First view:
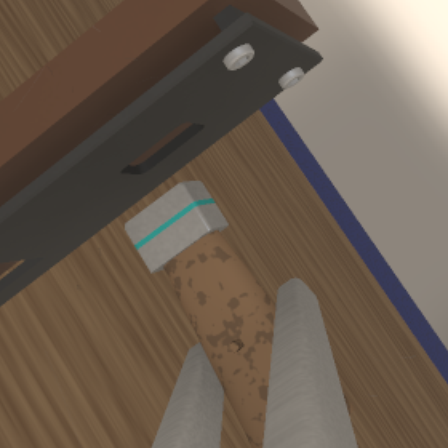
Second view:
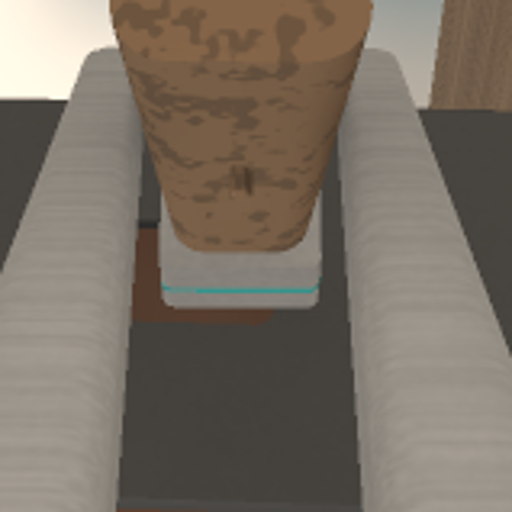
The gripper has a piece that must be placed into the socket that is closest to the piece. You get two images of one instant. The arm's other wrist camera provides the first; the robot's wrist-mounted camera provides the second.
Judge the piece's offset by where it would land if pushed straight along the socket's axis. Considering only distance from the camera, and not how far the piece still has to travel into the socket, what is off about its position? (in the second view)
It is too close to the camera
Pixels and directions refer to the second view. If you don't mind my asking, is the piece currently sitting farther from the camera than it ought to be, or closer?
closer
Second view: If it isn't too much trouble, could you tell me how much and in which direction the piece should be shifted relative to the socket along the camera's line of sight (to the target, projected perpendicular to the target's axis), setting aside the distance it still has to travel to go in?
2.5 mm away from the camera
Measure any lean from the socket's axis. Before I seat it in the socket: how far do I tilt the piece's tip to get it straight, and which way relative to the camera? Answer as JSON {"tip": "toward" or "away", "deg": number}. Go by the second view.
{"tip": "away", "deg": 2}
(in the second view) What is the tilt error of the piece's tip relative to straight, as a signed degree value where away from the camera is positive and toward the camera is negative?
-2°
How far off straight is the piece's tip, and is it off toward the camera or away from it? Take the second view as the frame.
2°, toward the camera
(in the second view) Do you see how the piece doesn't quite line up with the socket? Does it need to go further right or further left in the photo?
It needs to go further left.
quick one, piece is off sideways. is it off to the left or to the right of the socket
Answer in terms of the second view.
to the right
